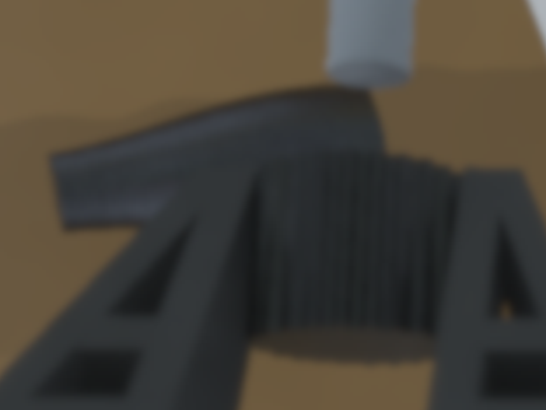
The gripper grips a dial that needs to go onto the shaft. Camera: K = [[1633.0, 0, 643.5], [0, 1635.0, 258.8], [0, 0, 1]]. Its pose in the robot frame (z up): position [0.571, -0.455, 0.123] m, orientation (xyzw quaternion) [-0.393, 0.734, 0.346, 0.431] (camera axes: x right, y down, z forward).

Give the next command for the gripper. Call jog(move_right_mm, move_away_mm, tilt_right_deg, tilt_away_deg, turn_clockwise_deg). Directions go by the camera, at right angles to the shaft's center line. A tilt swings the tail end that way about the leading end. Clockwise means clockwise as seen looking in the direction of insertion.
jog(0.0, 0.0, 0, 0, 0)
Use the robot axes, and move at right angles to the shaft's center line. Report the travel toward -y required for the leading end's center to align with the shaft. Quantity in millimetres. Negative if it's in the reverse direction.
0
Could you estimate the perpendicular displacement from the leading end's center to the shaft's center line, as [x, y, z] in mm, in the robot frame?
[0.0, 0.0, 0.0]
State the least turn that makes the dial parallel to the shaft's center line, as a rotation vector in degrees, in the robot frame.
[0, 0, 0]
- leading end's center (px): [363, 179]
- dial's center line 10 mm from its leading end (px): [358, 307]
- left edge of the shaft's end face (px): [327, 72]
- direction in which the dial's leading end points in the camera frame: [0.00, -0.97, 0.23]
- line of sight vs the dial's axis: 74 deg
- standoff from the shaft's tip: 8 mm
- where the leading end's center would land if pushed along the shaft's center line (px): [368, 74]
